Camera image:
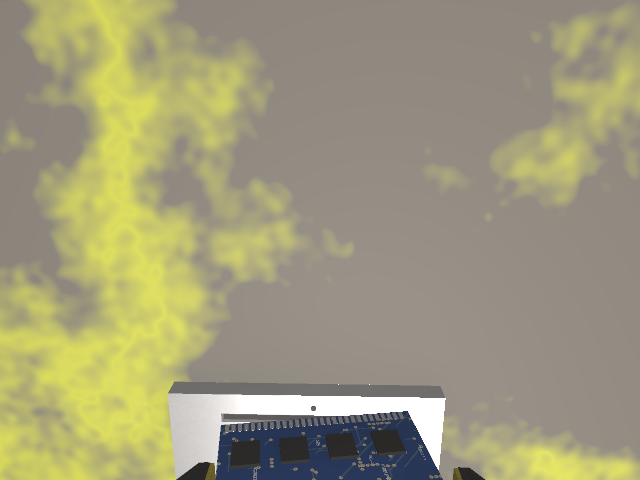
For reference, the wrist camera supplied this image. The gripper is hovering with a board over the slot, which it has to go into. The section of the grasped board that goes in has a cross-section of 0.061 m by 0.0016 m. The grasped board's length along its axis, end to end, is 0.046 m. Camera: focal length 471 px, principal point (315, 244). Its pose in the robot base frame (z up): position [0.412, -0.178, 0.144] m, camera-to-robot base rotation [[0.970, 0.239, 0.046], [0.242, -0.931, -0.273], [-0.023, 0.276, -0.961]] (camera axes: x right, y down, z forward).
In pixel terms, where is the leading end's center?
(316, 419)
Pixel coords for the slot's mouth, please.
(313, 419)
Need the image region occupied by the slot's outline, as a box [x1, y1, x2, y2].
[224, 415, 402, 423]
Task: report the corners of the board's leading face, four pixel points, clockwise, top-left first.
(224, 424), (404, 410), (404, 414), (224, 428)
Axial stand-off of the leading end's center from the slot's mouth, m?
0.0056 m
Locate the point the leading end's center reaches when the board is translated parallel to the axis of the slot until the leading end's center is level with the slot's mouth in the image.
(316, 408)
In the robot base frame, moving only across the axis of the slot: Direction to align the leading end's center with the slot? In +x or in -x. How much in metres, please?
-x, 0.0002 m
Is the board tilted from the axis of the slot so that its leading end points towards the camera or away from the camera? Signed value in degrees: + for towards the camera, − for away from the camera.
0
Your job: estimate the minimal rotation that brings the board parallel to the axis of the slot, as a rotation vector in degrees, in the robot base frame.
[2, -8, 0]
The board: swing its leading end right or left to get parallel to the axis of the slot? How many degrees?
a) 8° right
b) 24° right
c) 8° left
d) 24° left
a
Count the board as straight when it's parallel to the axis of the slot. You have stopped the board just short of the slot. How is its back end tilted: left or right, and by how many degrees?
Right, 8°
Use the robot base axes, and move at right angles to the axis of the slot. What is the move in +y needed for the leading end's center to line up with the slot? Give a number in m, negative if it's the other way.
-0.0043
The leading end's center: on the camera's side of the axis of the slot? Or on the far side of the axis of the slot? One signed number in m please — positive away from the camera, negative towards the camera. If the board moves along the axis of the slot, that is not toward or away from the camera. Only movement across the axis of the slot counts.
-0.0042
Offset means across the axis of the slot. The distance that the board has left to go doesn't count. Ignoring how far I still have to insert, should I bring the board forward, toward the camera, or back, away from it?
I should bring it back.
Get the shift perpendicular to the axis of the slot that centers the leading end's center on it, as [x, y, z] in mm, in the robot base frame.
[-0.2, -4.3, 0.0]
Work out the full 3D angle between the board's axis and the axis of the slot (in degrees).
8°
